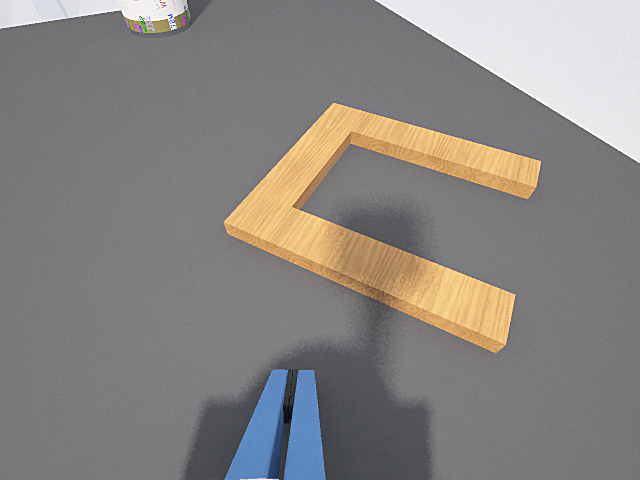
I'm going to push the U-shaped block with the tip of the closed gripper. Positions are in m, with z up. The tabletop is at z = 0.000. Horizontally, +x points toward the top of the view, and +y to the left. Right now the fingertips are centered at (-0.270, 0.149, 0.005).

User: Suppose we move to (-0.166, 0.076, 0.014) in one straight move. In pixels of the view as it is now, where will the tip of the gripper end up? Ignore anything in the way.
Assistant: (426, 188)

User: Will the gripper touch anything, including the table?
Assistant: Yes.
